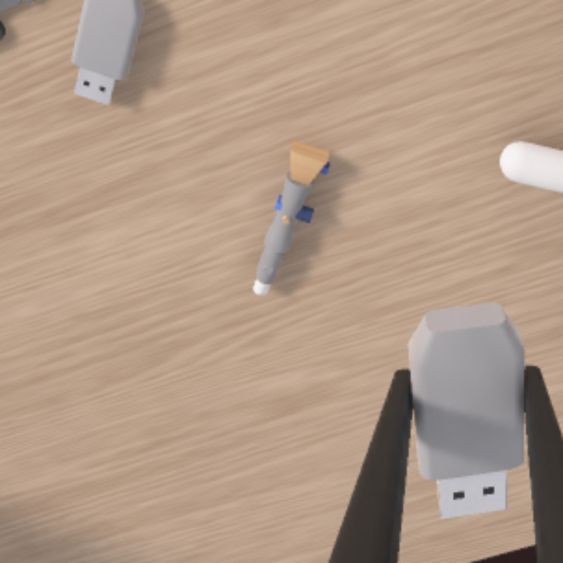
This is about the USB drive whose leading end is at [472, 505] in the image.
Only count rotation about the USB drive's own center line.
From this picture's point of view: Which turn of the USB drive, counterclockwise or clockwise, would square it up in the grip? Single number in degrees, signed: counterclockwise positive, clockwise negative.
-9
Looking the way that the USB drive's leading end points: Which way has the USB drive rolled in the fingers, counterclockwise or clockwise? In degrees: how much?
Counterclockwise, 9°
